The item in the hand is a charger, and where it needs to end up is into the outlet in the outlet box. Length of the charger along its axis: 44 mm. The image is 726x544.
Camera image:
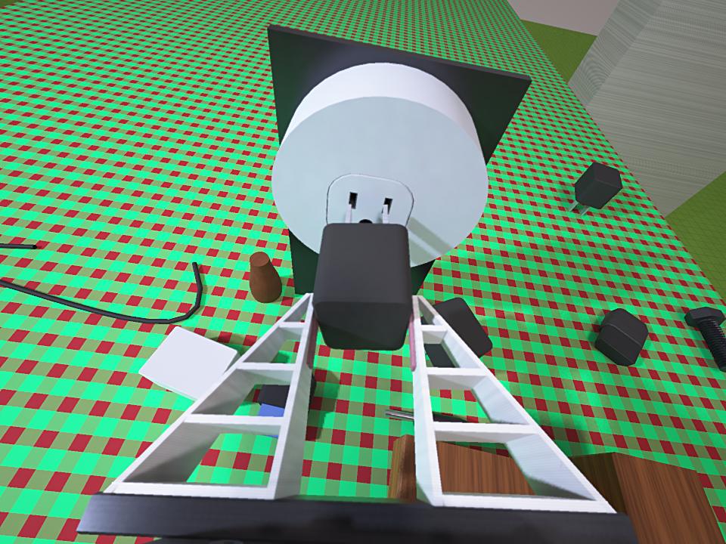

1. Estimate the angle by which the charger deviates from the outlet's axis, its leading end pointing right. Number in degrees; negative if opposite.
-2
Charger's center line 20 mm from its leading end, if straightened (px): (363, 262)
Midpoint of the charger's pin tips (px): (367, 220)
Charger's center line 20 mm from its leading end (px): (365, 263)
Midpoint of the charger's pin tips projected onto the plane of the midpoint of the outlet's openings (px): (368, 214)
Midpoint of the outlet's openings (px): (367, 213)
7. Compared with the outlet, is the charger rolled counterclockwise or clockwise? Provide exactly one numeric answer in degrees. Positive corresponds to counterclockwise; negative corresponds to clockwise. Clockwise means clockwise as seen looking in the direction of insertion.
9
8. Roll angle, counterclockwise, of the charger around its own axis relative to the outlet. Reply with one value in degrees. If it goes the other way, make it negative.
9
